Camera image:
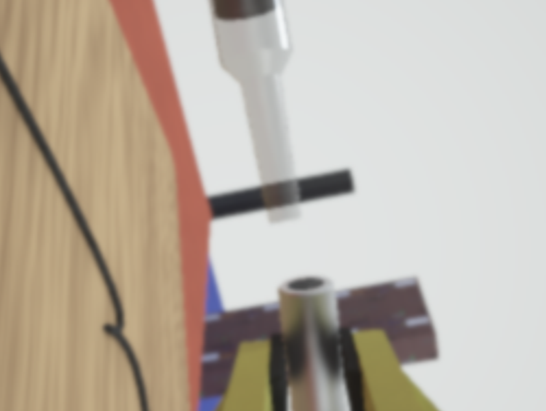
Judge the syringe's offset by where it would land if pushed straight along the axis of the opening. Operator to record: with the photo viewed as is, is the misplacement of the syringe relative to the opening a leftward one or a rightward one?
Leftward

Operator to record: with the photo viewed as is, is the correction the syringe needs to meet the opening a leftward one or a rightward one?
Rightward

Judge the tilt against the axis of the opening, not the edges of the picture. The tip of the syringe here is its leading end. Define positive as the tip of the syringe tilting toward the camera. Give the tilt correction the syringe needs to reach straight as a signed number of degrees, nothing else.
-15

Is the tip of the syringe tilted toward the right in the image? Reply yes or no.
yes

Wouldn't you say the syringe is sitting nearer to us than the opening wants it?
Yes

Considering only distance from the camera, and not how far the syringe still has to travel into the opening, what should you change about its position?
Move it farther from the camera

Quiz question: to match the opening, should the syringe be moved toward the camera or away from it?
Away from it
